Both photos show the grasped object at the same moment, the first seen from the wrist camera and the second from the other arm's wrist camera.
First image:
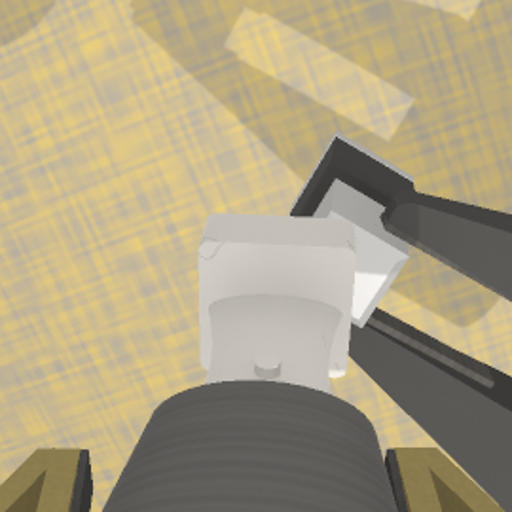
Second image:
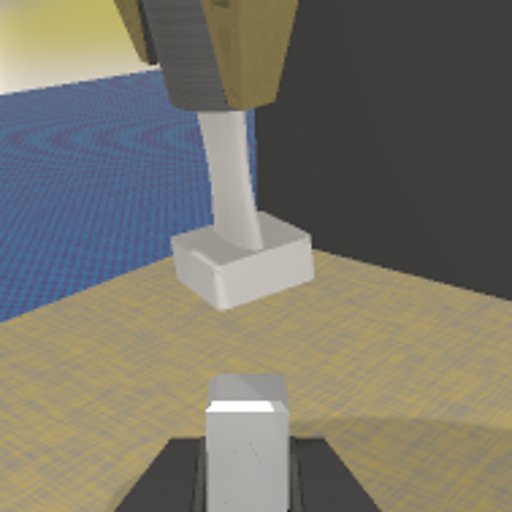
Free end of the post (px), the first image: (346,273)
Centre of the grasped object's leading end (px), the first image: (278,280)
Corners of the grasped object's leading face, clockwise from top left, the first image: (206,211), (355,218), (345,343), (207,336)
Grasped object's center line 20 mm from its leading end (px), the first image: (270,358)
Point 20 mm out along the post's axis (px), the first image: (343,318)
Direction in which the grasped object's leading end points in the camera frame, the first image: [0.11, -0.52, 0.85]
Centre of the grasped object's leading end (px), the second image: (244,279)
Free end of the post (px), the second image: (247,386)
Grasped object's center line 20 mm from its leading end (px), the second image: (230,181)
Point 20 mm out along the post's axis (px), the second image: (247,284)
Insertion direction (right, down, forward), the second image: [0.00, 0.96, 0.26]
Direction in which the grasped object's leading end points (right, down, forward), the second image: [0.13, 0.92, 0.38]
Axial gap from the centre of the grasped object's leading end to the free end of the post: 17.9 mm
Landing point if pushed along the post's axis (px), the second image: (244,364)
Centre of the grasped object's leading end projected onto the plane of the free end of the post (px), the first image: (288,243)
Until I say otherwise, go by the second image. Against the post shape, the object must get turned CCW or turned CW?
CW
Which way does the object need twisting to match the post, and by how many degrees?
Clockwise, 27°
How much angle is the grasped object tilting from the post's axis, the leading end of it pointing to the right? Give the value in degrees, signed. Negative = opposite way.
8
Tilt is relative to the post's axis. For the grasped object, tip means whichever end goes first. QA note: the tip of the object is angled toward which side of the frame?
Right
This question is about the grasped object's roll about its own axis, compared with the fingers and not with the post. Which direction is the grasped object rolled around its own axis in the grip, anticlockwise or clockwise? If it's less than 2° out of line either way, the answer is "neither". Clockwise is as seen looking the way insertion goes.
neither
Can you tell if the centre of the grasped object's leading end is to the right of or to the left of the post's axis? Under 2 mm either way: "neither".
neither
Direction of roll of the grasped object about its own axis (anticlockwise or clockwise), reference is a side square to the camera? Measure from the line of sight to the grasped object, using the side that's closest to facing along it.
Anticlockwise
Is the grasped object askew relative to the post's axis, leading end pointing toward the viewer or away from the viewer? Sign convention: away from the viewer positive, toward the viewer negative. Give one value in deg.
7
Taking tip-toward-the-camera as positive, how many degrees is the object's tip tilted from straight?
-7 degrees
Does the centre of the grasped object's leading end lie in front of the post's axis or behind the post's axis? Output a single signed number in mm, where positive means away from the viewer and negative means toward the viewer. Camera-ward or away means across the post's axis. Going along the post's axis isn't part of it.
10.7
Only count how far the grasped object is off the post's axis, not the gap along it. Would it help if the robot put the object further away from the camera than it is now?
No
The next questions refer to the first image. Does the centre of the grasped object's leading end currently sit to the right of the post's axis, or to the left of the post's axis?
Left
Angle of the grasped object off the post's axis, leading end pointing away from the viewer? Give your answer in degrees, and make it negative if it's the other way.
-10
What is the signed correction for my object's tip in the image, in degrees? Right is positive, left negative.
4°
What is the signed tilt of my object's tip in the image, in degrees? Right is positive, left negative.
-4°
